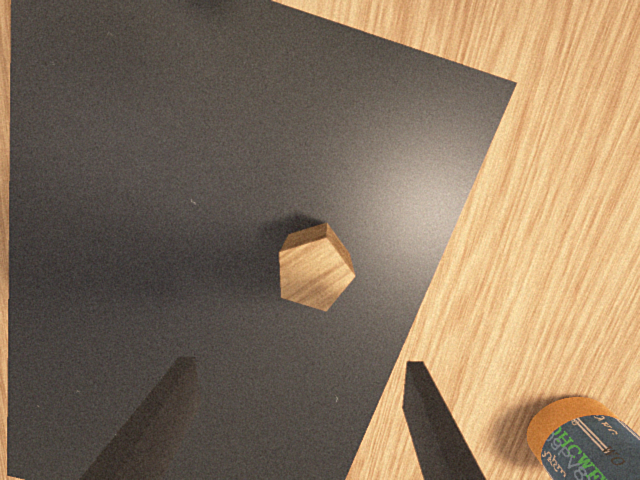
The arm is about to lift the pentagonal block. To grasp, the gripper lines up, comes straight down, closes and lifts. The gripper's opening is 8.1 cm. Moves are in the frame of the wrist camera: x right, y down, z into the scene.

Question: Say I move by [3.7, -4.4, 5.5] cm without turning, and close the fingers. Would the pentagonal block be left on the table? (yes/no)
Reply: yes
